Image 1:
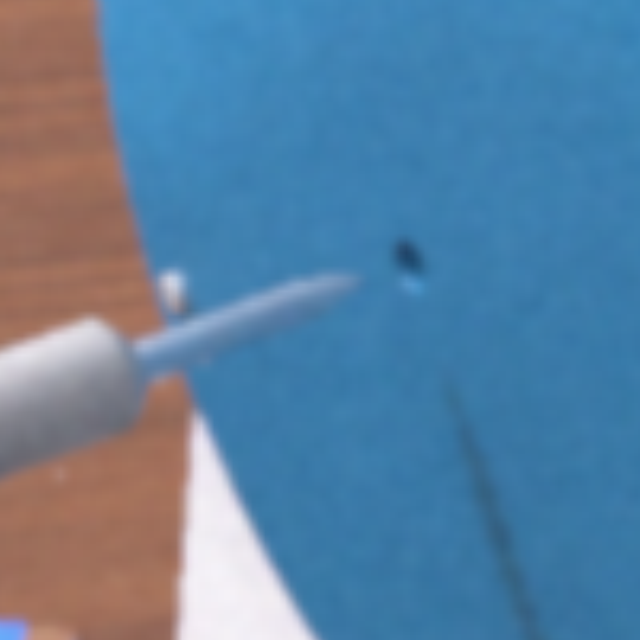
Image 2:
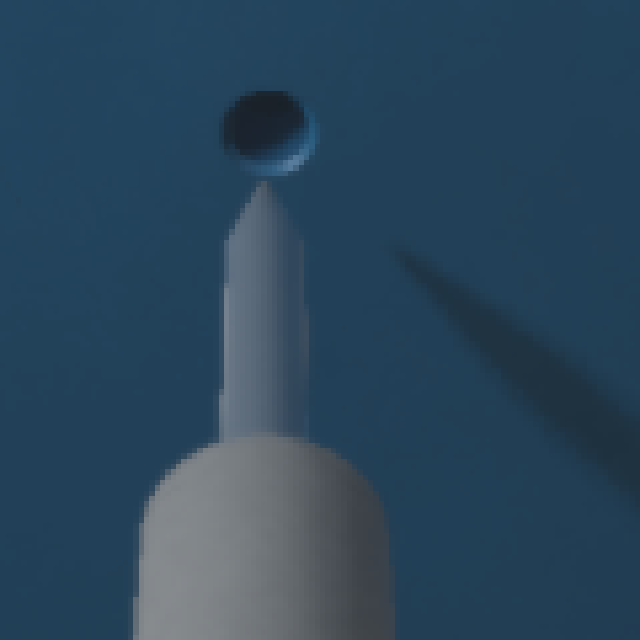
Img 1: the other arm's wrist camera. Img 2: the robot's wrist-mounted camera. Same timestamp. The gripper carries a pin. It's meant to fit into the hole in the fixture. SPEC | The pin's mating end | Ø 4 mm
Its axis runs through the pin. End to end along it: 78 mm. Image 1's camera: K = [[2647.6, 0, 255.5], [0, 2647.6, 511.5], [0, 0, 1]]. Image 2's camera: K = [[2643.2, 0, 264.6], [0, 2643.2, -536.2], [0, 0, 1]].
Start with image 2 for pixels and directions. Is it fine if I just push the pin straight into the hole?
Yes. It's lined up and straight, so push it straight in.
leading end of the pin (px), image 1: (363, 280)
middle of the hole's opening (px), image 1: (409, 265)
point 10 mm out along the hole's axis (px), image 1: (323, 296)
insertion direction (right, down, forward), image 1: [0.85, -0.34, 0.40]
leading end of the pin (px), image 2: (265, 185)
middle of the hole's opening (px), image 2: (268, 132)
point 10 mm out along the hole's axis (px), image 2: (268, 234)
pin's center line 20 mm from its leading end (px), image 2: (265, 420)
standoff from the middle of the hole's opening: 5.3 mm
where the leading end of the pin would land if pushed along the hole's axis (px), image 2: (265, 133)
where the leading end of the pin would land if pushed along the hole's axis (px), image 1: (408, 263)
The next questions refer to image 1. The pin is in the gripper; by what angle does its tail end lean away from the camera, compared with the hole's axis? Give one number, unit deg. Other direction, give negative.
0
